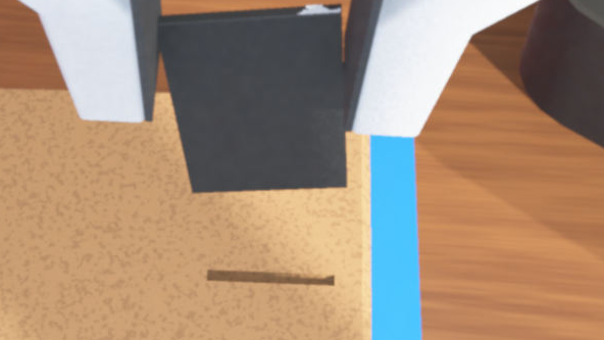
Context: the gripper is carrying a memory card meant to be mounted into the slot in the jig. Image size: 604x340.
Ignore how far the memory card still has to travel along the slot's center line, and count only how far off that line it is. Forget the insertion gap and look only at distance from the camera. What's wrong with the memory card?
Too close to the camera.
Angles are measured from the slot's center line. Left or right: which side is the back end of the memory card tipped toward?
Left
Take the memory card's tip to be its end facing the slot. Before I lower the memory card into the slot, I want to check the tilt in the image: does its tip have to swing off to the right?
No
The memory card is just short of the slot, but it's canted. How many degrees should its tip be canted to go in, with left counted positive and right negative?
+5°
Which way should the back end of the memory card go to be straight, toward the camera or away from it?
Toward the camera, by 8°.
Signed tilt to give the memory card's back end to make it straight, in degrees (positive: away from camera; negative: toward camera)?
-8°
